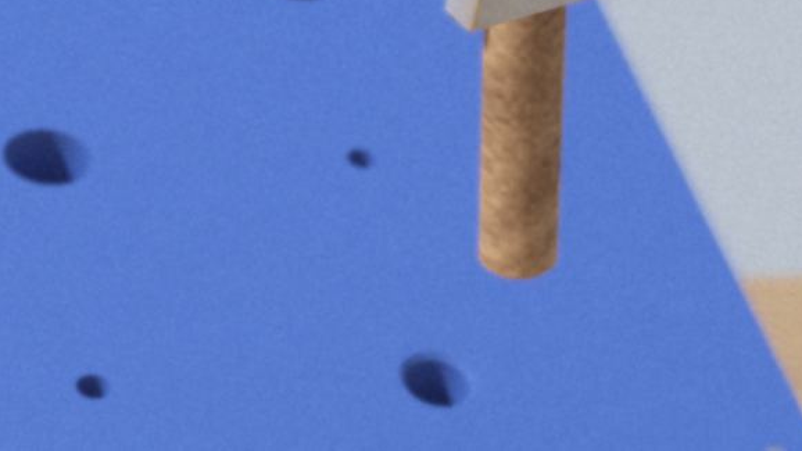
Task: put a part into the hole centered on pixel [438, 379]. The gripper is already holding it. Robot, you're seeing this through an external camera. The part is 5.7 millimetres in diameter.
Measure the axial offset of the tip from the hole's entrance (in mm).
35.5
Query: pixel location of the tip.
[518, 261]
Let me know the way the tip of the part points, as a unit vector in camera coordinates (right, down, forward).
[0.00, 0.88, 0.47]
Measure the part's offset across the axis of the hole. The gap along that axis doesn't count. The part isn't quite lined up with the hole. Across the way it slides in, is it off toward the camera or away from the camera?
toward
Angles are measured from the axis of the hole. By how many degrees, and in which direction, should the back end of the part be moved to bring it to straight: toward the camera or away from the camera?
5°, toward the camera
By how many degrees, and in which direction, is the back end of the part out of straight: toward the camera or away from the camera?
5°, away from the camera
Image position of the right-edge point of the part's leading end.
[550, 265]
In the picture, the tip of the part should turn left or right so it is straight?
left
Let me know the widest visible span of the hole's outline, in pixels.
68
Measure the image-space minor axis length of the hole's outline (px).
45
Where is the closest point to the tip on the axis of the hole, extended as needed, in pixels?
[528, 57]
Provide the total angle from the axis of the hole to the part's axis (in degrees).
13
